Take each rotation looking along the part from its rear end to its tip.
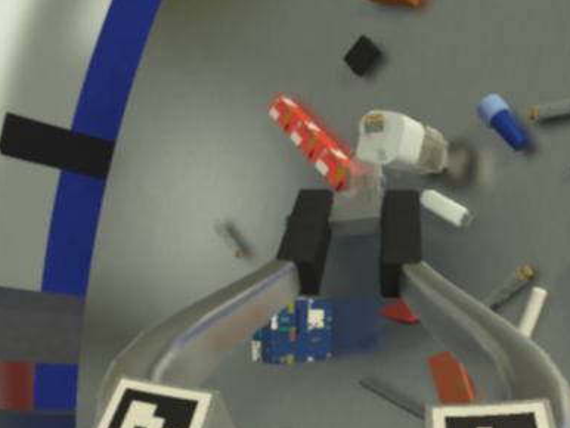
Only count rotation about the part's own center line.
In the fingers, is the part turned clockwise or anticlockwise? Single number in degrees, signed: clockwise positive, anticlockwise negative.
-9

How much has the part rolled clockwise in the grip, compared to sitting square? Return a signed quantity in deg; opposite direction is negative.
-9

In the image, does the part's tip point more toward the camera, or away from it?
Away
